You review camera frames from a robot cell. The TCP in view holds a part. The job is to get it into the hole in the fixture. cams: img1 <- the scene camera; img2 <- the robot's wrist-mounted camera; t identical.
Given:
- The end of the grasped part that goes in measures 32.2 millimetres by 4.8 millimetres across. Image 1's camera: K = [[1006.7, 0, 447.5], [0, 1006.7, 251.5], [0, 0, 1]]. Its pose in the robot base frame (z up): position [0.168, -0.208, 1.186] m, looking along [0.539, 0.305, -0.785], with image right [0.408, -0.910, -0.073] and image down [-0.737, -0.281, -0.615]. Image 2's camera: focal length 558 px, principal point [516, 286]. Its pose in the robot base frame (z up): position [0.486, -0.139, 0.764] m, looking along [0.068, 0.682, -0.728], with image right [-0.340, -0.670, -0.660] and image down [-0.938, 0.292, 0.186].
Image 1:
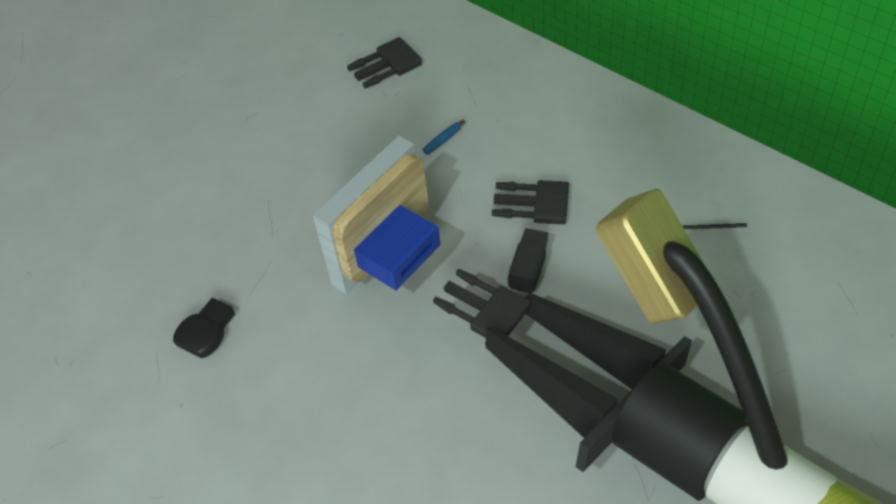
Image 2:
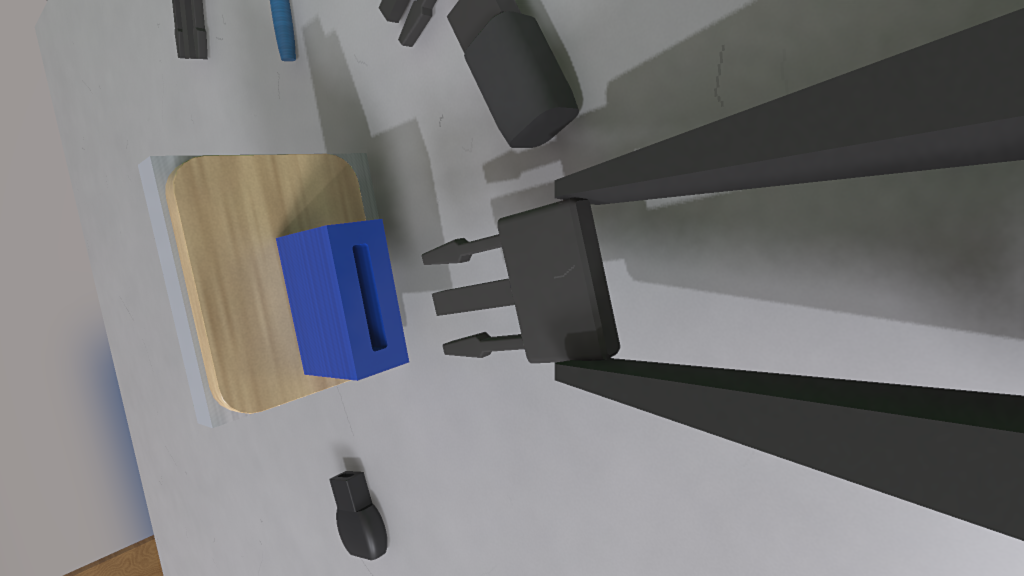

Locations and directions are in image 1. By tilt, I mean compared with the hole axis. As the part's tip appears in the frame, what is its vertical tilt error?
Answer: Tip tilted down
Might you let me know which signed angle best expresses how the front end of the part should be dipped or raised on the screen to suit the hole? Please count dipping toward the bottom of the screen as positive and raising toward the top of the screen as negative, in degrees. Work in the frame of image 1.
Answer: -2°
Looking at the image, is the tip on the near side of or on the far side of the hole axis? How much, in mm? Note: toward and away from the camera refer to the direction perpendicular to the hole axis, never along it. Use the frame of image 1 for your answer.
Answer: 2.5 mm to the far side
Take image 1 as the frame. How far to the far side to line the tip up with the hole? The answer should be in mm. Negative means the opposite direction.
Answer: -2.5
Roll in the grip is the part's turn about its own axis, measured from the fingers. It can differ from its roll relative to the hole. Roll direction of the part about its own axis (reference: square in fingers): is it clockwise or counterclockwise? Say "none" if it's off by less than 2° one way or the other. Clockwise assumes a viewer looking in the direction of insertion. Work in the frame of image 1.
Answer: counterclockwise
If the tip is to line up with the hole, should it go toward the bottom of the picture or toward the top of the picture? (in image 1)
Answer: up
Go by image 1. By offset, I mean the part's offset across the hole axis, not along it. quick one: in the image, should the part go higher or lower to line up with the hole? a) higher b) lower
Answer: a
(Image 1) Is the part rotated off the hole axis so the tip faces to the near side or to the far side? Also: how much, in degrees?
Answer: 4° to the near side
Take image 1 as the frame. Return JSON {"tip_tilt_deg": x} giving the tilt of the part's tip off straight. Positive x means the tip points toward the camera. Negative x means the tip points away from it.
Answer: {"tip_tilt_deg": 4}
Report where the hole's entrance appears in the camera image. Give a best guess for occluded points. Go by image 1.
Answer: [417, 258]
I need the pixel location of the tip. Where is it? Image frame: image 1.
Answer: [446, 285]
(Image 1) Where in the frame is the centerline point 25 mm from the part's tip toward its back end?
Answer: [478, 303]
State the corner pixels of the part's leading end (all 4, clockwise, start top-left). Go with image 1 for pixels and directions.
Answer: [458, 267], [458, 272], [433, 303], [433, 299]
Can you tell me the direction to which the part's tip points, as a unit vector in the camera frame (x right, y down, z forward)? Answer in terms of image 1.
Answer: [-0.82, -0.44, 0.36]
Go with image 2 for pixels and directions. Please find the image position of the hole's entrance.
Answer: [370, 297]
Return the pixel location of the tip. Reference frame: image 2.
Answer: [439, 303]
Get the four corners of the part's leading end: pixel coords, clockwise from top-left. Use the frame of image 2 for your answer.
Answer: [421, 254], [433, 251], [456, 350], [444, 355]
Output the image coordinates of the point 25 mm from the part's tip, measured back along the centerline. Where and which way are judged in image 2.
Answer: [504, 292]
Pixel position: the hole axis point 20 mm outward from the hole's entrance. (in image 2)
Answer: [409, 294]
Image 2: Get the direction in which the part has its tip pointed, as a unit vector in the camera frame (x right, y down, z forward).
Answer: [-0.75, 0.13, 0.65]
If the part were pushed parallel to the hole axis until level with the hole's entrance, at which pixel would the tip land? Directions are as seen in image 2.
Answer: [385, 306]
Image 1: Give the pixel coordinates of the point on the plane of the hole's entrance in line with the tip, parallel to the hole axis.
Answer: [414, 266]
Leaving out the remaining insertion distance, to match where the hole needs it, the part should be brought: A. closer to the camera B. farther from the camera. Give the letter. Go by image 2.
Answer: A
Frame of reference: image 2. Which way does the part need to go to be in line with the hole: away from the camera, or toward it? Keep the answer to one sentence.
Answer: It needs to go toward the camera.
